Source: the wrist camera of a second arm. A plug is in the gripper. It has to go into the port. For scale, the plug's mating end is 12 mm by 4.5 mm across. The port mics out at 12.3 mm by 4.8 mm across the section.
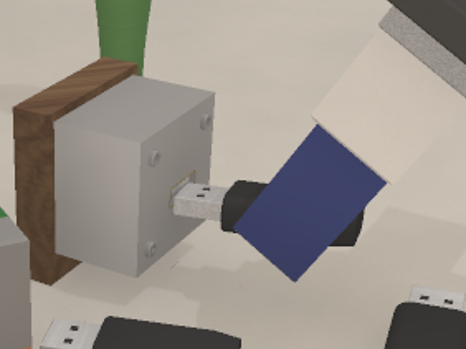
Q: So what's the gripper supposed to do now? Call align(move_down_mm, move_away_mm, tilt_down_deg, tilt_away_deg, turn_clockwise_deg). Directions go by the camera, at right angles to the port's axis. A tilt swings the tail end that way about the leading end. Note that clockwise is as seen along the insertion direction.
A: align(-2.2, 3.3, 7, -10, -7)
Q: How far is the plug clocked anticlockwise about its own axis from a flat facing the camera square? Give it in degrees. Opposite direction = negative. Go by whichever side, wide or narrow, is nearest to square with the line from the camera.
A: 19
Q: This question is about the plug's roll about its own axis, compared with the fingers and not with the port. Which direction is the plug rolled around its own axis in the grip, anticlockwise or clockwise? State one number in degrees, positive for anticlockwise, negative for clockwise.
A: -7
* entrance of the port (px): (182, 189)
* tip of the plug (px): (180, 198)
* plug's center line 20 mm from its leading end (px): (262, 209)
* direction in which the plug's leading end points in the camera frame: [-0.92, -0.17, 0.34]
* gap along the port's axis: 1 mm
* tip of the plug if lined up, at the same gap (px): (187, 190)
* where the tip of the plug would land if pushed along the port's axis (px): (174, 196)
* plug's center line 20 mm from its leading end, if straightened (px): (256, 218)
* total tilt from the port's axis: 12°
